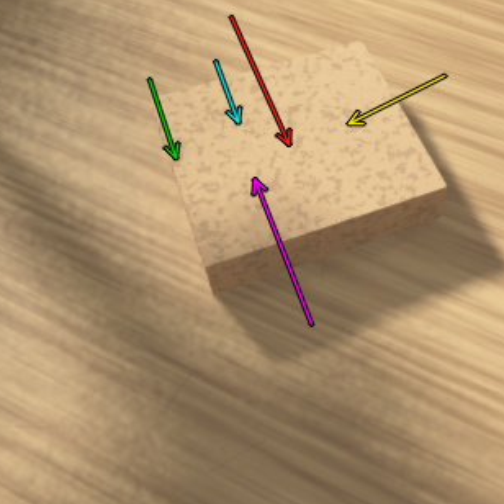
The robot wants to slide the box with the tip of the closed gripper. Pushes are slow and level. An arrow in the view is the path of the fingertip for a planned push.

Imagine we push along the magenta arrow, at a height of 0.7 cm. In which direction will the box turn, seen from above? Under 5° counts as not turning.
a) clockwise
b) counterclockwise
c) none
a

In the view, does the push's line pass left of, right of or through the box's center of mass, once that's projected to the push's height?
Left of it

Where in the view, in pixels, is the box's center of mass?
(293, 157)

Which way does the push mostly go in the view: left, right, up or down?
up

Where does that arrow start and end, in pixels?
From (311, 324) to (255, 179)
